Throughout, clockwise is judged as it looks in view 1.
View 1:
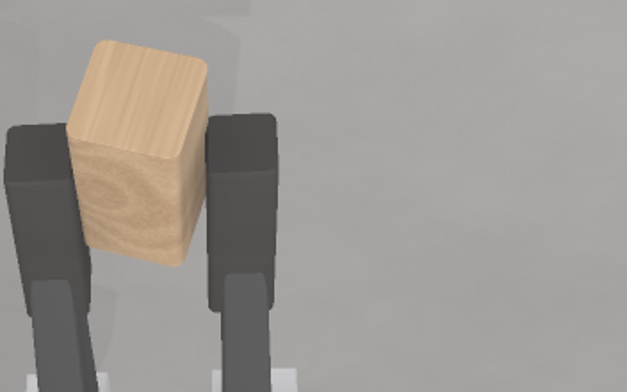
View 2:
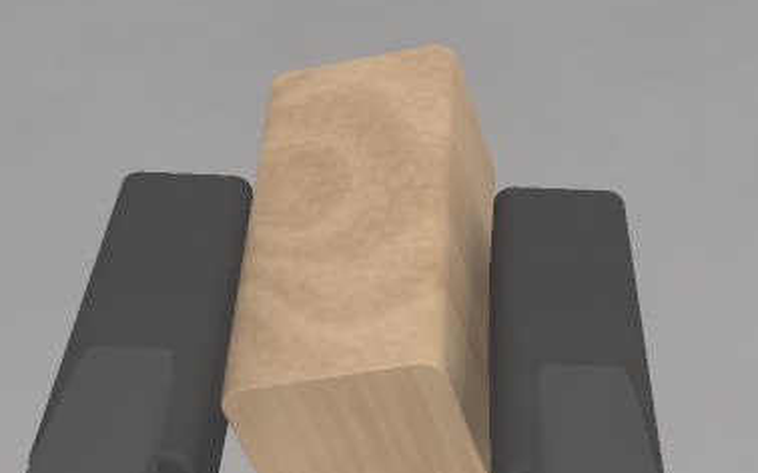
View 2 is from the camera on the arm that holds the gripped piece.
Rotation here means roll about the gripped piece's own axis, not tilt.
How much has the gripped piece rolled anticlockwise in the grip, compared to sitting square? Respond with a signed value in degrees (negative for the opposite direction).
-17
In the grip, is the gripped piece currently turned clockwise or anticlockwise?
clockwise
